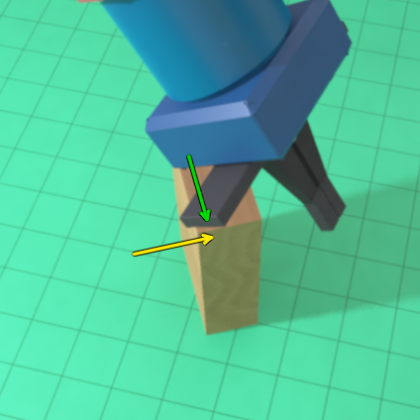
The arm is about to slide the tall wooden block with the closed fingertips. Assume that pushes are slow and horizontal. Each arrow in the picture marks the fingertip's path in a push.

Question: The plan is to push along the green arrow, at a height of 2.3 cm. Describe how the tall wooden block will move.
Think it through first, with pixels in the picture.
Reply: The push goes from [188, 156] to [207, 219].
In the picture, it goes mostly down.
The center of mass is at [215, 231]. Projected to the push's height, it's at [217, 258].
The push's line passes through the center of mass.
Pushing down, through the center of mass, slides it with almost no turn.
Answer: It slides along with almost no turn.
